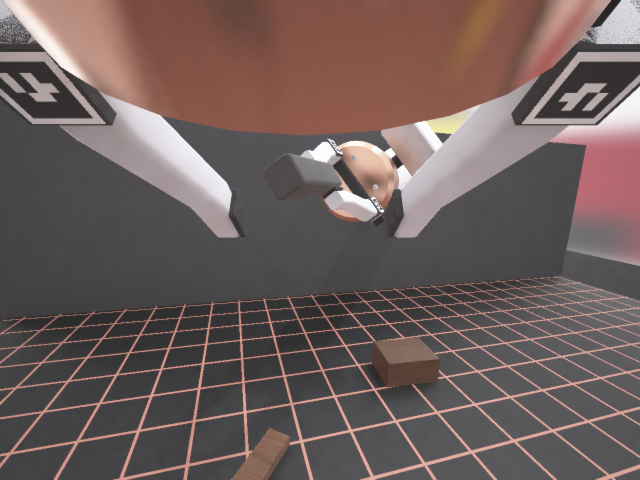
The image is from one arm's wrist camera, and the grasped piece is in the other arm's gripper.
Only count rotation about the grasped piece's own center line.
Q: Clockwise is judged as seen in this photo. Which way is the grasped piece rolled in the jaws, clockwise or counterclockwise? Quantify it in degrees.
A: Clockwise, 6°
